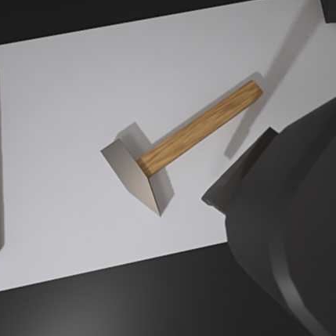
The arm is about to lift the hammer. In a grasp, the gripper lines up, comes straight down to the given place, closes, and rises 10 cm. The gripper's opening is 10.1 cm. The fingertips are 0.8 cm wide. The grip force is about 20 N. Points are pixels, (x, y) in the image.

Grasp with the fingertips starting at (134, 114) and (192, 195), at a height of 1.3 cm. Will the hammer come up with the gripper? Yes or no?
Yes
